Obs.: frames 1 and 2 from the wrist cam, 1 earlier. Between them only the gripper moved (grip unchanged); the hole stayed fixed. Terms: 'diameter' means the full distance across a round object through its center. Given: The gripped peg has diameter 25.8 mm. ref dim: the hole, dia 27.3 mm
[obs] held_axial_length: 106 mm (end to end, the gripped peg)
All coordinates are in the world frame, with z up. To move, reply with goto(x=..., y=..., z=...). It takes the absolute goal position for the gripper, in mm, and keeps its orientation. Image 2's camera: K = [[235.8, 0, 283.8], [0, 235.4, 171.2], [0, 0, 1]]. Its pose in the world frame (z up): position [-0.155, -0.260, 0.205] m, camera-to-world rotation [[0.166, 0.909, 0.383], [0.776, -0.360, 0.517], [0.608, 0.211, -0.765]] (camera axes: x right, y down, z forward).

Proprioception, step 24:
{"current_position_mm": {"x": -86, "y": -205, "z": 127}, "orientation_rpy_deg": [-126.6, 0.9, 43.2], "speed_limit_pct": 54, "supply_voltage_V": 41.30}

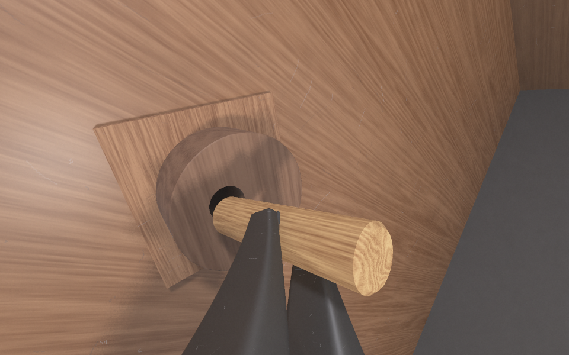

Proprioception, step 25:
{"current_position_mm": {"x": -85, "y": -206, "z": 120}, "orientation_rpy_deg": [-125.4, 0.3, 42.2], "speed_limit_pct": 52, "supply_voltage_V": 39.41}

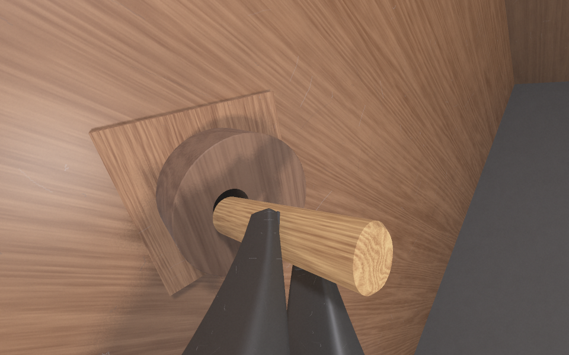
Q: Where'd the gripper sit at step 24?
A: {"x": -86, "y": -205, "z": 127}
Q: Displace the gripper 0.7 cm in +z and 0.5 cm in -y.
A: goto(x=-85, y=-211, z=127)
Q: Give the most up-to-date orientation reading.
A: [-125.4, 0.3, 42.2]
